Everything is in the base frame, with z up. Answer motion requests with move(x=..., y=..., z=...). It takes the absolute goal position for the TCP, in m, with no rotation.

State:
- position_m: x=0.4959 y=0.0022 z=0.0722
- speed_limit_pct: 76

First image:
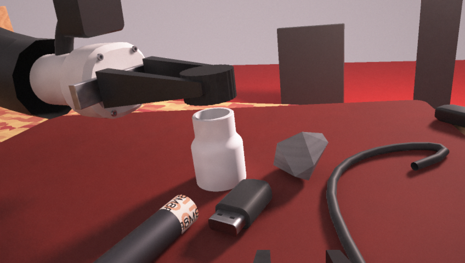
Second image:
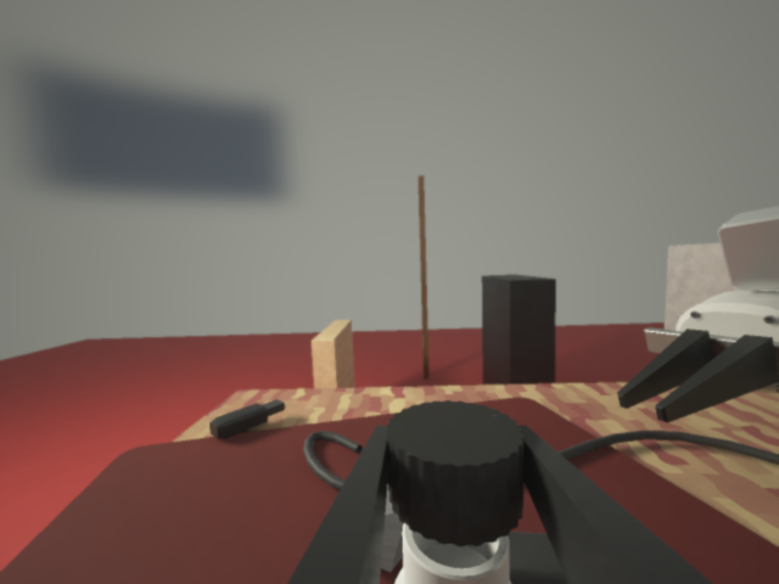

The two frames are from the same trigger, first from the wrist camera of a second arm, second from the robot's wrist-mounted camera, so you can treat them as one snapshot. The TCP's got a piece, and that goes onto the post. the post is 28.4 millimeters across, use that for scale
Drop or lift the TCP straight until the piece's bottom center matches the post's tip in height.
move(x=0.4959, y=0.0022, z=0.0612)
